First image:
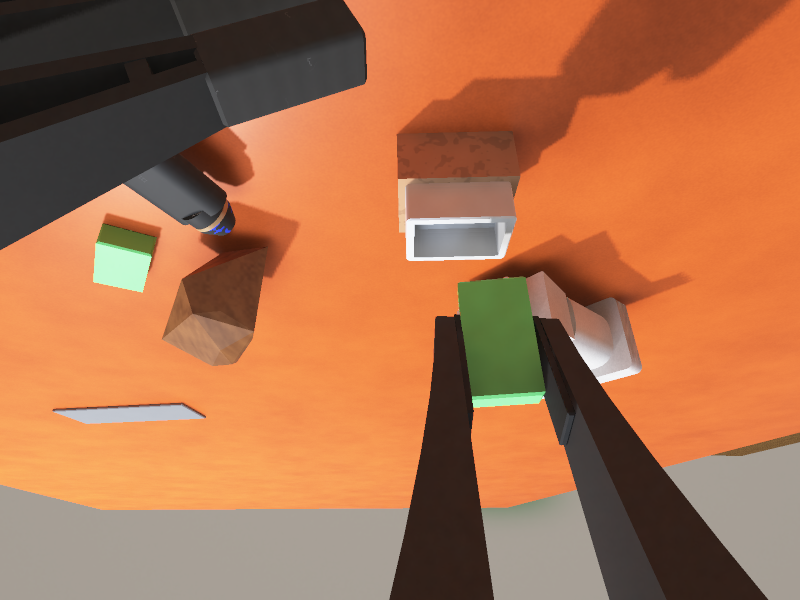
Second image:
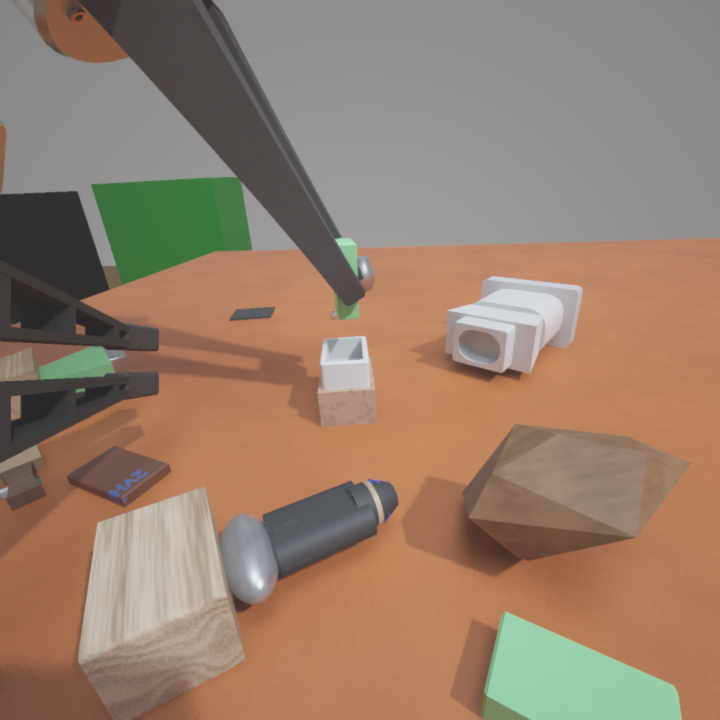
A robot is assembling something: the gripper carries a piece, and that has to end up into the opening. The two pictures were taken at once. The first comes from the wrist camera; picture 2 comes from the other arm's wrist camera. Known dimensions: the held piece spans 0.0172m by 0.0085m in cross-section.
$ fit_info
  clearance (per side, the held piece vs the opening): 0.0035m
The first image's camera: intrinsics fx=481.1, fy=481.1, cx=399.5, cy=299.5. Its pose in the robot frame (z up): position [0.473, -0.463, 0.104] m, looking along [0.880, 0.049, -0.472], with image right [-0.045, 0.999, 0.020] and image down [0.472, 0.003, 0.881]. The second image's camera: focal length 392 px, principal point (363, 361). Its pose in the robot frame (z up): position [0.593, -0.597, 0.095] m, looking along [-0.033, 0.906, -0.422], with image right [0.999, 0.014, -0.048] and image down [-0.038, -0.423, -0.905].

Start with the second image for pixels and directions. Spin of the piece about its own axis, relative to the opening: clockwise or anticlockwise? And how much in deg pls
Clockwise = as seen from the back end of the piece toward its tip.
6° anticlockwise

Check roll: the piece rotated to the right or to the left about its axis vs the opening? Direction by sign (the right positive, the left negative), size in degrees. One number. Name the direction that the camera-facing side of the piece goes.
6

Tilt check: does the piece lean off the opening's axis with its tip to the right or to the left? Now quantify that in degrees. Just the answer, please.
1° left

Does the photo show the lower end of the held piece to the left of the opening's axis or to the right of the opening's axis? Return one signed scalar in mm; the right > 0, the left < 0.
2.0

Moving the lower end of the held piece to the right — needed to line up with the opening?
No

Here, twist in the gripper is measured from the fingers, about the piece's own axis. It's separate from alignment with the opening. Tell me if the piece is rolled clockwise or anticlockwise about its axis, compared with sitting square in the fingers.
Anticlockwise

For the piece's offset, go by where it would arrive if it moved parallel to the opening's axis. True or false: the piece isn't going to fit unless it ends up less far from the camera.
True

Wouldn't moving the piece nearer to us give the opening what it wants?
Yes
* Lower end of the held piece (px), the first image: (490, 285)
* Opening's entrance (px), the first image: (458, 240)
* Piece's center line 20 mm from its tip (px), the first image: (500, 357)
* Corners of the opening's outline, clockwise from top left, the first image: (414, 224), (508, 222), (498, 255), (413, 257)
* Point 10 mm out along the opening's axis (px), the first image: (461, 272)
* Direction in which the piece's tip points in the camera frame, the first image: [-0.04, -0.89, 0.45]
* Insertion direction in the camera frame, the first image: [-0.02, -0.88, 0.47]
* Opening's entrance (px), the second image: (344, 349)
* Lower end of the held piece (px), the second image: (346, 314)
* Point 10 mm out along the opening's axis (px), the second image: (342, 327)
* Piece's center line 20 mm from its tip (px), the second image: (344, 267)
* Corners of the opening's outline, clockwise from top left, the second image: (327, 339), (361, 337), (363, 359), (325, 361)
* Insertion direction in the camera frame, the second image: [0.05, 0.91, 0.42]
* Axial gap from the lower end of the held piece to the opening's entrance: 13.3 mm
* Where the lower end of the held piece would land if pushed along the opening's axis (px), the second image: (348, 342)
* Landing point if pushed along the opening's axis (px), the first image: (484, 244)

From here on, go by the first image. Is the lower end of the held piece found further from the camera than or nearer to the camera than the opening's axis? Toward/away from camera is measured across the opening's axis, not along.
Further

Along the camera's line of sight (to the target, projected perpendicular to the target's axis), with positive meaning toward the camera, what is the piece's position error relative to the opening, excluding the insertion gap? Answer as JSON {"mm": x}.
{"mm": -3.1}
